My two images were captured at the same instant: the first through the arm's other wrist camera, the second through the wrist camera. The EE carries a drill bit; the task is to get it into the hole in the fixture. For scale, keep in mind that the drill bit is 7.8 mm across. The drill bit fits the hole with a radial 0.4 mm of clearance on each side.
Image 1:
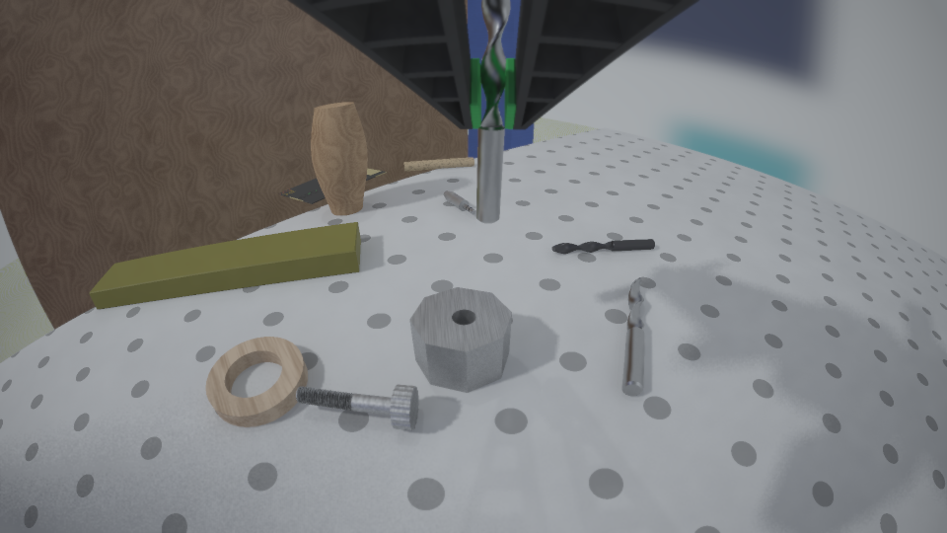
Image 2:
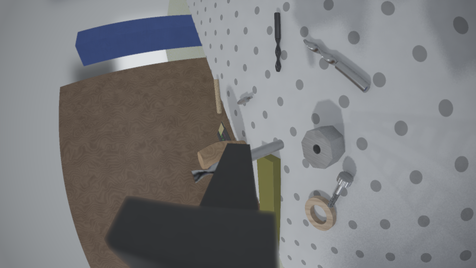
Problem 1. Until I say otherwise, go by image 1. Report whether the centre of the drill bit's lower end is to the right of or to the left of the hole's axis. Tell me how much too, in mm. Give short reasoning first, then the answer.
Leading end at (487, 219), hole at (464, 317)
Gap along the axis ≈ 31.5 mm
Pushed straight in, it lands at (486, 296)
Its miss has a component of 22.6 px to the right
Scale that way ≈ 2.79 px/mm
Offset = 22.6 / 2.79 = 8.1 mm
Answer: right, 8.1 mm

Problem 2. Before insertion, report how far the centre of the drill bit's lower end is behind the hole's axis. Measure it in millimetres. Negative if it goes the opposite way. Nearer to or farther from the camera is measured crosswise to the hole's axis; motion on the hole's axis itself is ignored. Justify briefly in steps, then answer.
Image 1: leading end at (487, 219), hole at (464, 317)
Image 2: leading end at (281, 143), hole at (316, 149)
Let g be the gap along the axis, d the offset away from image 1's camera, and s the offset to the right in image 1
s ≈ 8.1 mm
In image 1 it looks 31.8 mm out along the axis: 0.78 g + 0.63 d - 0.02 s = 31.8
In image 2 it looks -14.3 mm across the axis (down is positive): -0.74 d - 0.67 s = -14.3
Solving: g = 31.3 mm, d = 12.0 mm
Answer: 12.0

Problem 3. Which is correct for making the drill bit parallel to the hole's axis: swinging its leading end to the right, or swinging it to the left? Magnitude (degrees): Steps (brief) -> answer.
Leading end at (487, 219)
50 mm back along its center line: (493, 64)
If it were straight, that would be at (489, 63)
The difference has a component of 3.7 px to the right
At about 3.55 px/mm, that's 3.7 / 3.55 = 1.0 mm
Its rear end leans asin(1.0 / 50) = 1° that way, so its leading end points to the left
Answer: right, 1°

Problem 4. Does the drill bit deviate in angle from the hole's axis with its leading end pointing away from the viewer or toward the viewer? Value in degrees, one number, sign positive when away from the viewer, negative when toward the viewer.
5
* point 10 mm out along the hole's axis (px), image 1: (463, 293)
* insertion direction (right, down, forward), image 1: [0.00, 0.84, 0.54]
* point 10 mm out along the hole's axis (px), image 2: (308, 152)
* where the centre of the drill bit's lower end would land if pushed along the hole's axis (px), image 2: (308, 134)

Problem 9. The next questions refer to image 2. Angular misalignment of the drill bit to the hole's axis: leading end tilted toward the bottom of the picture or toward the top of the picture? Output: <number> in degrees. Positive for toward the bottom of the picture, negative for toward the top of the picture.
-3

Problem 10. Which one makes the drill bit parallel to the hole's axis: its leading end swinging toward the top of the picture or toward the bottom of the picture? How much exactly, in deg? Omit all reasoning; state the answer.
down, 3°
